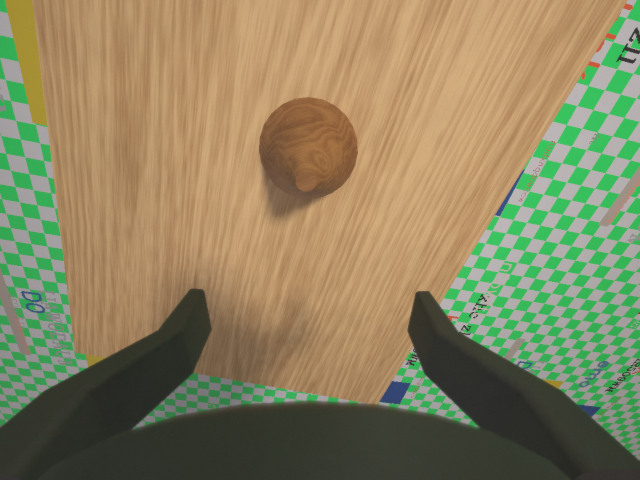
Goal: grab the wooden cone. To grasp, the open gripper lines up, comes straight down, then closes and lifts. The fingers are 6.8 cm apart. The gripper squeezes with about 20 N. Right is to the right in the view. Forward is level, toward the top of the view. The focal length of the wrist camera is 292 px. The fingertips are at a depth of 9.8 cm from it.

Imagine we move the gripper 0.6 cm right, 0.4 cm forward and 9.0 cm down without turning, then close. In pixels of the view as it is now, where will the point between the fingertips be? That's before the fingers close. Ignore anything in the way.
(321, 203)

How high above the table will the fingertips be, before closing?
6.0 cm

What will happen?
A finger catches its edge, and pushes it aside.

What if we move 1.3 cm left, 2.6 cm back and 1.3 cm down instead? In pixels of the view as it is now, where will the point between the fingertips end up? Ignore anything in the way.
(280, 338)

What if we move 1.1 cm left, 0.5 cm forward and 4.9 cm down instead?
(287, 234)

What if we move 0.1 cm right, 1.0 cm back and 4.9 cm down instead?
(313, 260)
